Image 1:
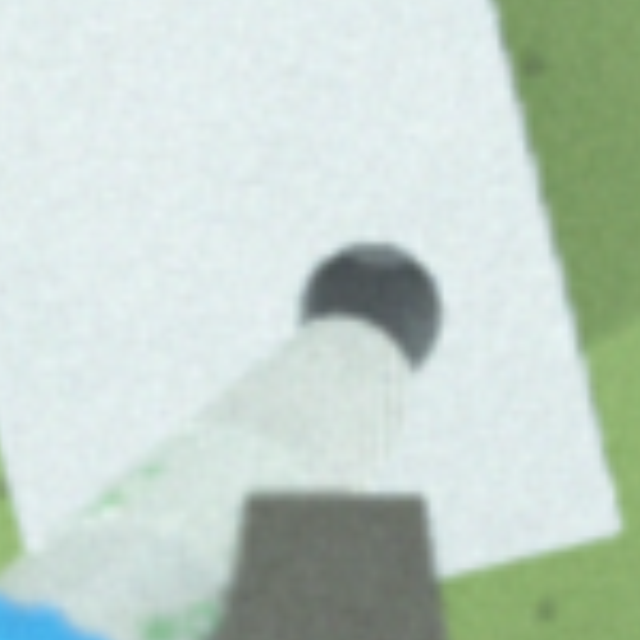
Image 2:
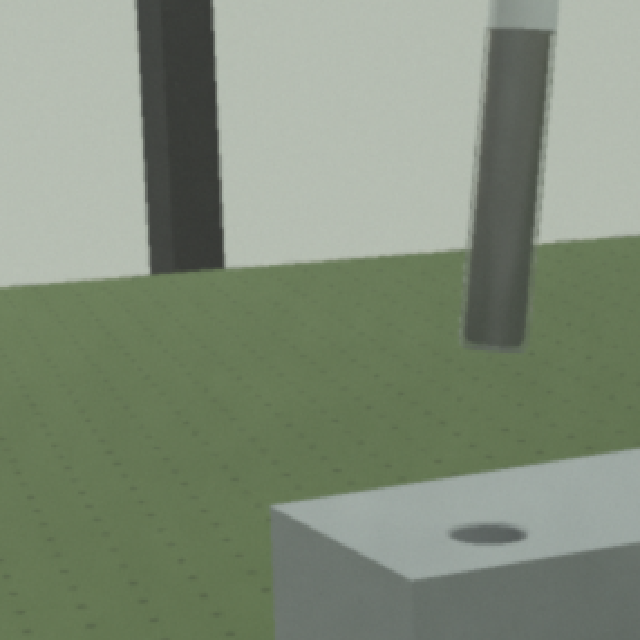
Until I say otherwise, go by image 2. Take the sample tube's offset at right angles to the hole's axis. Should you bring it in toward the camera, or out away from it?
In toward the camera
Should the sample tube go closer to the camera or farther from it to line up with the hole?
Closer
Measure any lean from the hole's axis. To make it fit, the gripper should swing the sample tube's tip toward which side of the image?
Right
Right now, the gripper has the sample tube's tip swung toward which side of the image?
Left
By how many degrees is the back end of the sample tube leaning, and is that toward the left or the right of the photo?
6°, toward the right.
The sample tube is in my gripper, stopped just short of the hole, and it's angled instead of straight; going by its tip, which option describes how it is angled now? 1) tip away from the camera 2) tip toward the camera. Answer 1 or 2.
2
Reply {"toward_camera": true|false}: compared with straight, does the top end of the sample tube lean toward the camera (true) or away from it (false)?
{"toward_camera": false}
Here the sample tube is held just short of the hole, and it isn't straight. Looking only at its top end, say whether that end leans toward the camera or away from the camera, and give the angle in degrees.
Away from the camera, 7°
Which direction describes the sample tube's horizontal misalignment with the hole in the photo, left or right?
Right
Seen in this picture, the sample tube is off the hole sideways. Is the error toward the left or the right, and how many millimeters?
Toward the right, 1 mm
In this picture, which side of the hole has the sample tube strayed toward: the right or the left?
It has strayed toward the right.
